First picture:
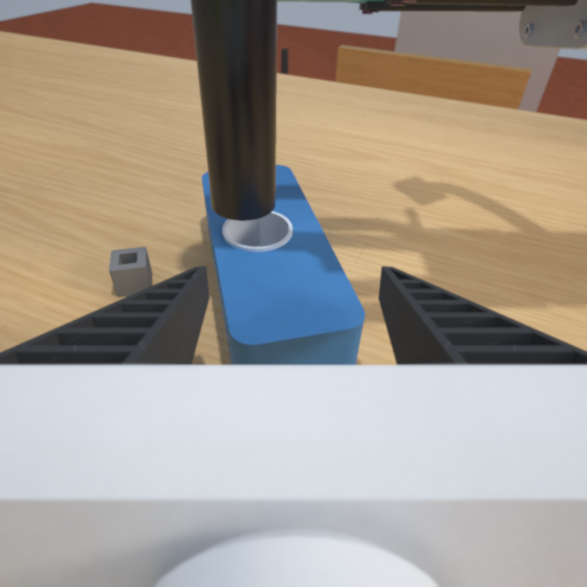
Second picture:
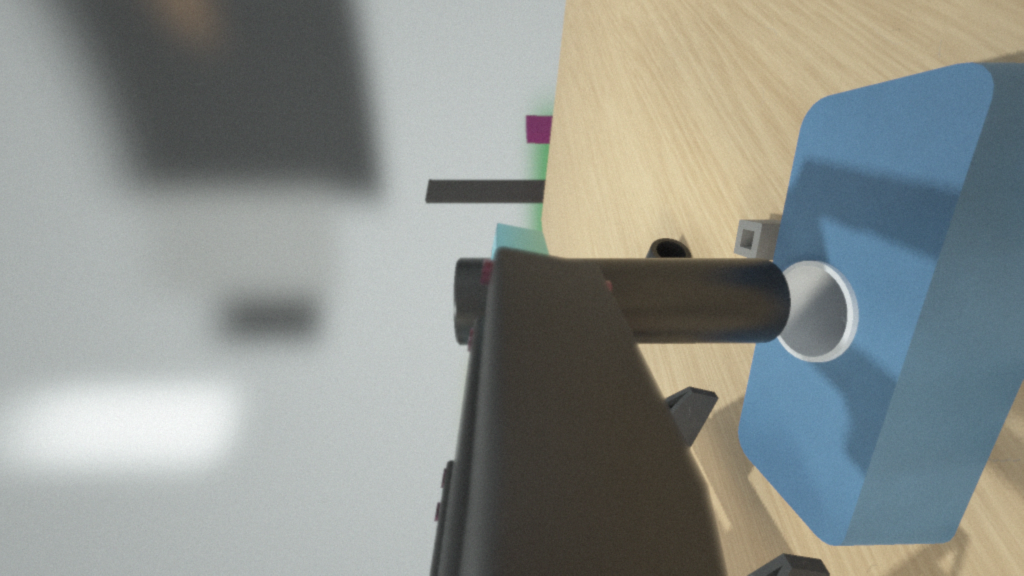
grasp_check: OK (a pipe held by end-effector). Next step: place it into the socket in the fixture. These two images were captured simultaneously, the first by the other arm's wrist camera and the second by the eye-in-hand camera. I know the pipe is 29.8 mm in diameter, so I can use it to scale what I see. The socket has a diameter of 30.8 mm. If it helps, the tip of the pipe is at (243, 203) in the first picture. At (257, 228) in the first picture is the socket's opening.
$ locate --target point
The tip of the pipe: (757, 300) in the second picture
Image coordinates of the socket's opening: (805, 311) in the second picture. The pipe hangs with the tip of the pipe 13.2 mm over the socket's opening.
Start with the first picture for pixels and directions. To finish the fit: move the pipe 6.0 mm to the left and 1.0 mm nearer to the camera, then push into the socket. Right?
No. That move goes the wrong way. Shift the pipe 6.0 mm to the right and 1.0 mm nearer to the camera. Then guide it straight in.
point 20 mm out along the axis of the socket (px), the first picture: (256, 191)
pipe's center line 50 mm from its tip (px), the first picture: (238, 91)
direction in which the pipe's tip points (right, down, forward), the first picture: [-0.03, 0.76, 0.65]
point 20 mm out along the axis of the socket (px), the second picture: (748, 311)
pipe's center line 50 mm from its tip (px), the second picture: (617, 301)
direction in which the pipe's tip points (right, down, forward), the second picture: [1.00, 0.00, 0.04]
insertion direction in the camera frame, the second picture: [1.00, -0.01, 0.03]
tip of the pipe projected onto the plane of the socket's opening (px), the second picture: (794, 300)
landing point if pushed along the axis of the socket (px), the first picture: (245, 227)
